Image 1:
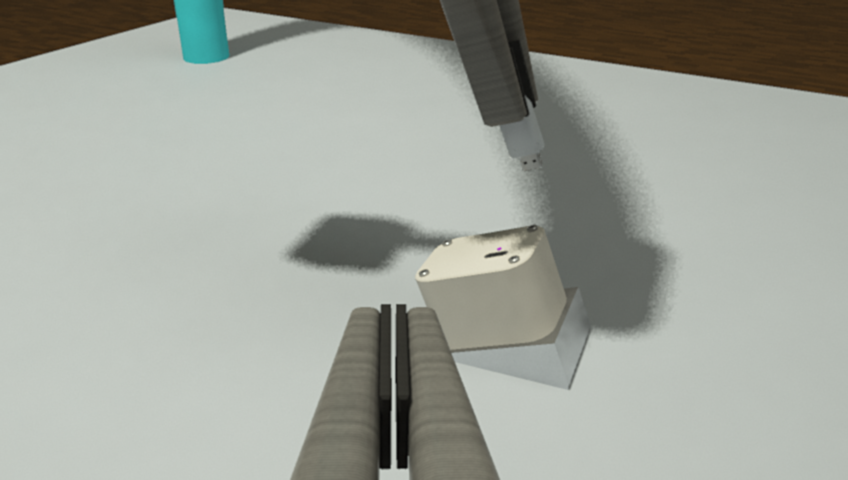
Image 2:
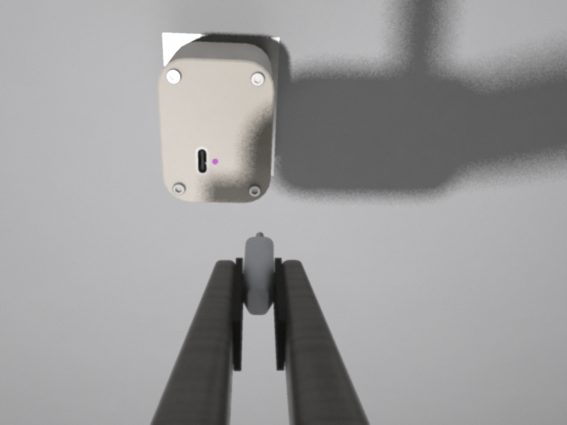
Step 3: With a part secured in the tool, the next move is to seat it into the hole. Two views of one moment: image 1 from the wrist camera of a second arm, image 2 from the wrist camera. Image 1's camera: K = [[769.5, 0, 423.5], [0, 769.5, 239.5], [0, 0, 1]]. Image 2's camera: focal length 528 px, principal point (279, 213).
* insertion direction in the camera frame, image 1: [0.34, 0.88, 0.33]
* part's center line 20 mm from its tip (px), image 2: (258, 279)
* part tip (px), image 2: (259, 243)
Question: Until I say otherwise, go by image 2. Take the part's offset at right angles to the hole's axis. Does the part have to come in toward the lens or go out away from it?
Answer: in
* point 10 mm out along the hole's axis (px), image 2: (199, 172)
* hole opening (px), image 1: (496, 254)
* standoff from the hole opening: 24.4 mm
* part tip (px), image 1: (533, 168)
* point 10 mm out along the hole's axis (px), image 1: (487, 231)
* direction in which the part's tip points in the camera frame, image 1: [0.35, 0.87, 0.35]
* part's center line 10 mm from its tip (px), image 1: (525, 144)
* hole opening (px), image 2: (202, 161)
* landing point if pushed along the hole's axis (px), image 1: (551, 224)
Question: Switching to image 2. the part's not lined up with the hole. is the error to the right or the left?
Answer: to the right
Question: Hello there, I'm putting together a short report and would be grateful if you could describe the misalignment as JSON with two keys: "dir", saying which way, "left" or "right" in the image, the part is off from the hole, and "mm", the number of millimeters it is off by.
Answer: {"dir": "right", "mm": 21.0}
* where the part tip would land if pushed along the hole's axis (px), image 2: (259, 208)
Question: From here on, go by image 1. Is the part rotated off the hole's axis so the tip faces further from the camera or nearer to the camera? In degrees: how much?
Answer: further, 1°
